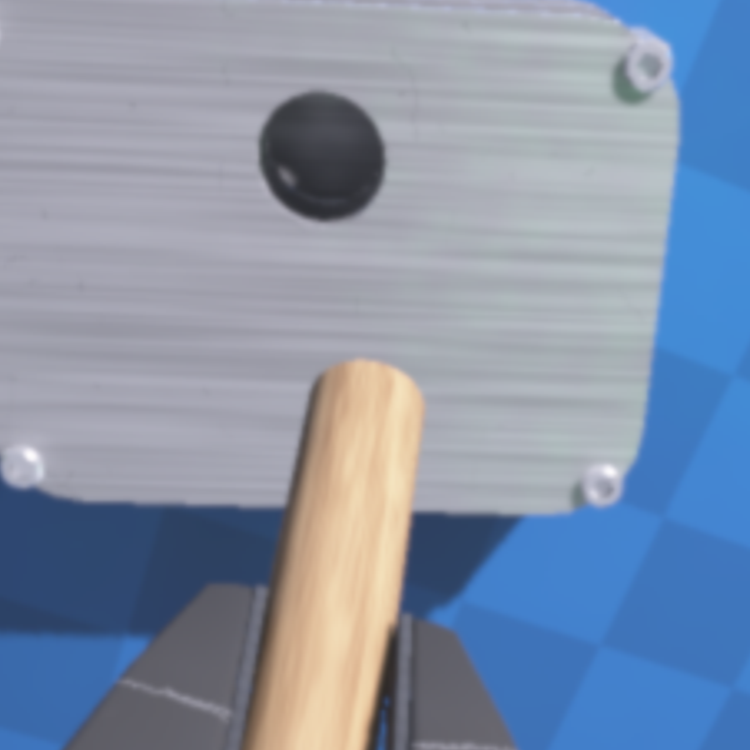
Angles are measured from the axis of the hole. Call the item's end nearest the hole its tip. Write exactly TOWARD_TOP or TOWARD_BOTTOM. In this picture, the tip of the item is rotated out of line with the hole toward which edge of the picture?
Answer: TOWARD_TOP
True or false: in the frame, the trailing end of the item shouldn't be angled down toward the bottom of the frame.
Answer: True
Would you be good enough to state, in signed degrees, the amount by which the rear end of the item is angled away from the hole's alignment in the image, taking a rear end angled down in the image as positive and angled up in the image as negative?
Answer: +21.7°
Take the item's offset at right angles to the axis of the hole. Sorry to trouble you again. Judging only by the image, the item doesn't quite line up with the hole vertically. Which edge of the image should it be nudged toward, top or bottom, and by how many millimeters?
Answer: Top, 20 mm
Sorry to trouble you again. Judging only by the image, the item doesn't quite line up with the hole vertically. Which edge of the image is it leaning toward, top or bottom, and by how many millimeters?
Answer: Bottom, 20 mm
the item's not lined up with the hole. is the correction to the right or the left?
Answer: to the left
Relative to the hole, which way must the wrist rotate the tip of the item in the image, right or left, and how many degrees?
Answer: Left, 6.2 degrees
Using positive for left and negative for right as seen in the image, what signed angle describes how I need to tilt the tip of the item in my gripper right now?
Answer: 6.2°
